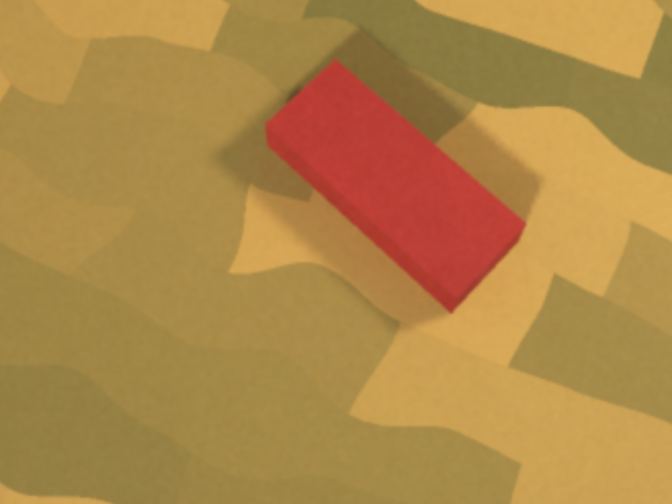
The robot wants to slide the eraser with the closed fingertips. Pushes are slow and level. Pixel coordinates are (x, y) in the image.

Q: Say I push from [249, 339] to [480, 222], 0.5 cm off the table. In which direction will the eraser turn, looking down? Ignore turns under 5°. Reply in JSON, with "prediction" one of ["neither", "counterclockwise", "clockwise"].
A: {"prediction": "counterclockwise"}

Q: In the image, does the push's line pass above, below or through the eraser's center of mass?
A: Below it

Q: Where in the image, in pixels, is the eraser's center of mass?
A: [391, 182]

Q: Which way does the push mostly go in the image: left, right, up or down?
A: right
